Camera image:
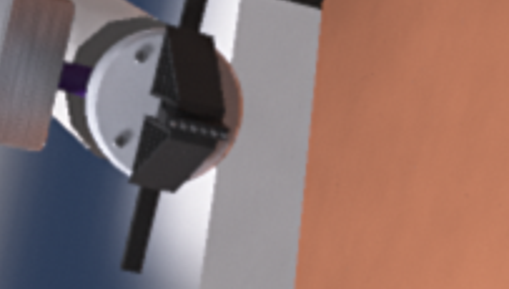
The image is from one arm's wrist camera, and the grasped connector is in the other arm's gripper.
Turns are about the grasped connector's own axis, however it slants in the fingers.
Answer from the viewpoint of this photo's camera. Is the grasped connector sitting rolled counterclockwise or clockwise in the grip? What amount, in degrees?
0°
